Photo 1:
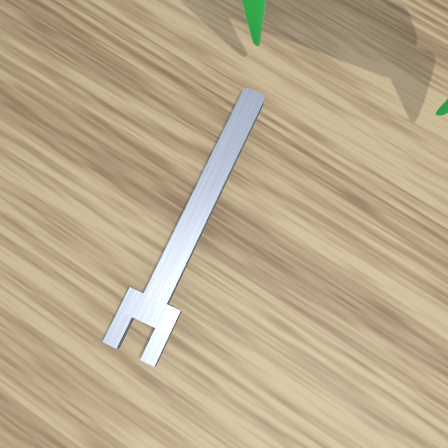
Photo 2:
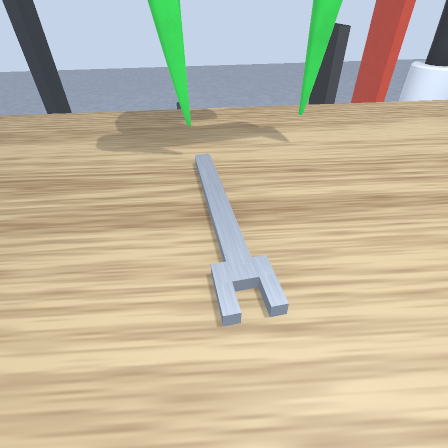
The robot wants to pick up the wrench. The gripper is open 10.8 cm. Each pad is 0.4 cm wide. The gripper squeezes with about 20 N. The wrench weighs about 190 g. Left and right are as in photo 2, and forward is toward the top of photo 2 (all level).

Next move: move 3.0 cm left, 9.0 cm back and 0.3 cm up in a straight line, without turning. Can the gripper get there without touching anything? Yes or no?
Yes
